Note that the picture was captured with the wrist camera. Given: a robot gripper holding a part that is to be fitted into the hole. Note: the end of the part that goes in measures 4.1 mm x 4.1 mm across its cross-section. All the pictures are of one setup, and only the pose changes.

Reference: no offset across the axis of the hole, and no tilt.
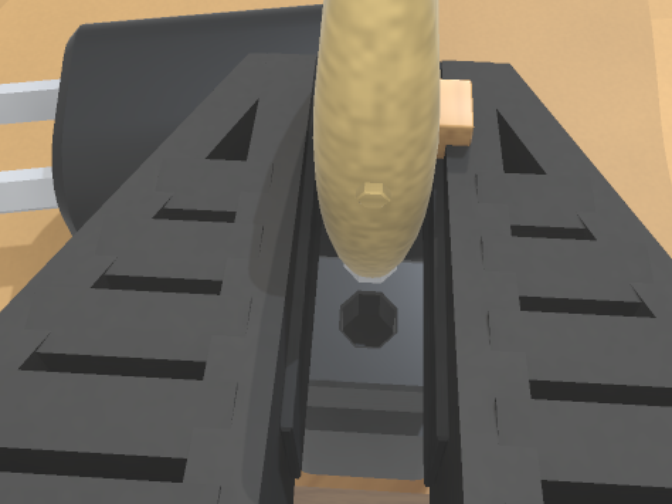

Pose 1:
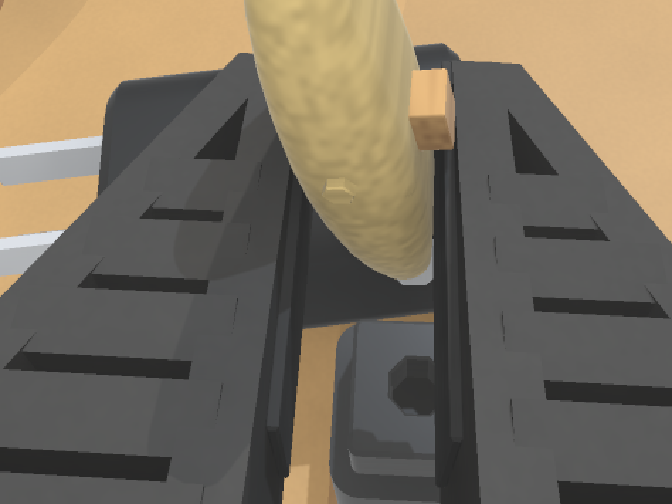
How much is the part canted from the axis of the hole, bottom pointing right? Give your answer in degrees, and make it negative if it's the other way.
11
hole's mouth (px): (417, 385)

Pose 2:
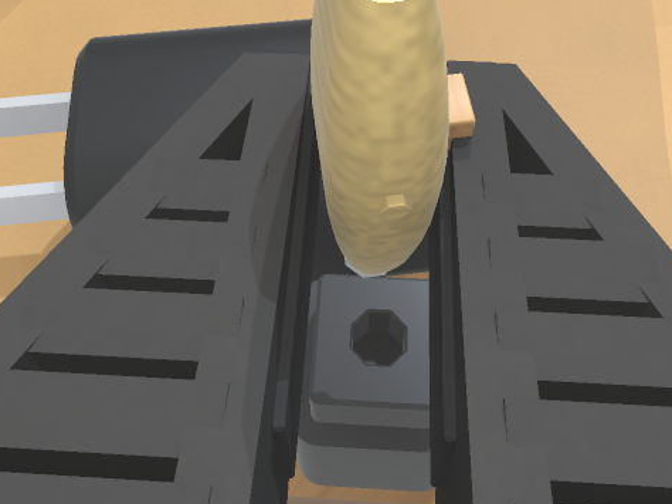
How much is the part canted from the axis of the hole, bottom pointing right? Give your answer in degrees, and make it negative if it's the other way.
0
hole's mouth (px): (378, 337)

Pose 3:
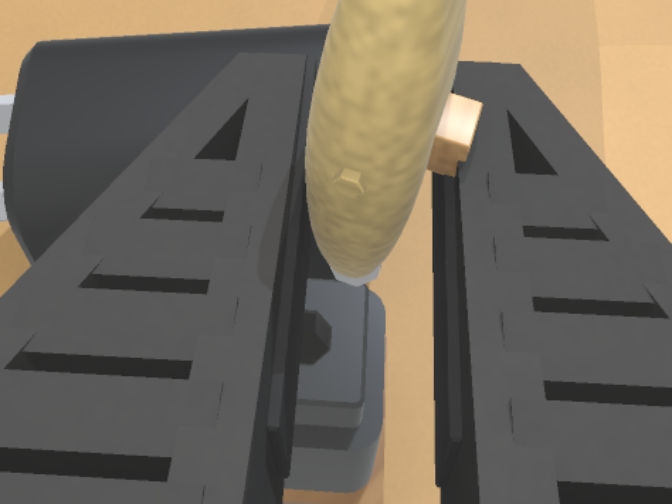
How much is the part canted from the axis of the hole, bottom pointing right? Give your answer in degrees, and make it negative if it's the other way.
-2
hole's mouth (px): (303, 336)

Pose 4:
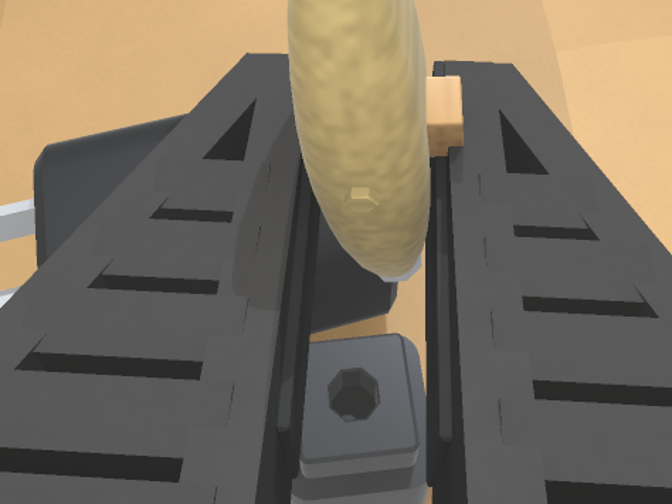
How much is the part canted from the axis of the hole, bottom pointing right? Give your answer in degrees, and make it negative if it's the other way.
7
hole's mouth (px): (353, 394)
